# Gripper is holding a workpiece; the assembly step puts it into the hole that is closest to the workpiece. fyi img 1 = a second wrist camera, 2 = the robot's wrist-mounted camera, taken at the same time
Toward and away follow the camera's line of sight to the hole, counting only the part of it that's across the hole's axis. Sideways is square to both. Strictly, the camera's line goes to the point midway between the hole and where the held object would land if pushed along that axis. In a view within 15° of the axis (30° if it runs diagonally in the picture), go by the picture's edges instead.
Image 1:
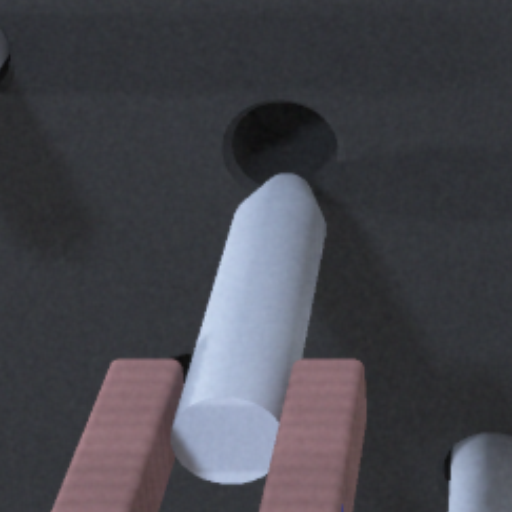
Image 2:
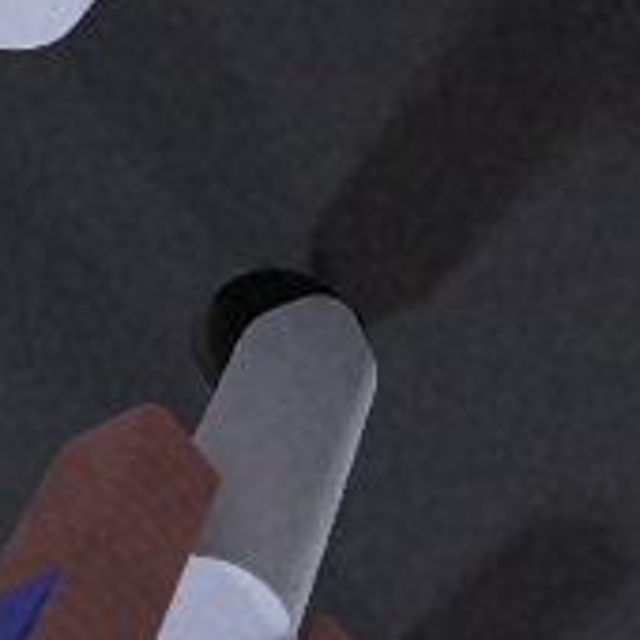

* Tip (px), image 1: (287, 193)
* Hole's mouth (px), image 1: (283, 152)
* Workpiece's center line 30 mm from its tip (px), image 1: (239, 394)
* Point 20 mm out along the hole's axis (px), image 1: (249, 270)
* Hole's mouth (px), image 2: (280, 345)
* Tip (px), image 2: (322, 327)
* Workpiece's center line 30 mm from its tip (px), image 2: (226, 571)
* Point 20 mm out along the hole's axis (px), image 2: (218, 499)
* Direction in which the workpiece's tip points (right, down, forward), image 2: [0.09, -0.56, 0.82]
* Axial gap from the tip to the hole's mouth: 1.5 mm
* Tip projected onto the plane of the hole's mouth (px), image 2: (326, 317)
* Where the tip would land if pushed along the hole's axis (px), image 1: (289, 185)

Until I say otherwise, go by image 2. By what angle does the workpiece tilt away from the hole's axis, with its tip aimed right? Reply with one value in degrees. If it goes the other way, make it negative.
0.5

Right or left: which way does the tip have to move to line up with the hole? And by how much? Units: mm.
Left, 2.4 mm

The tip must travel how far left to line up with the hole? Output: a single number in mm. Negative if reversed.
2.4

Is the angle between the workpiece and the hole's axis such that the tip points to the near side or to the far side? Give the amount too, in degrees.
Far side, 0.9°

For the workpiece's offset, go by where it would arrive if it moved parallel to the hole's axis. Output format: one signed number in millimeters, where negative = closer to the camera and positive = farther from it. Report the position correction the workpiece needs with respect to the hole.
3.8

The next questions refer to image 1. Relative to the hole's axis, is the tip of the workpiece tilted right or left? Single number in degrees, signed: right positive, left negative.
-1.0
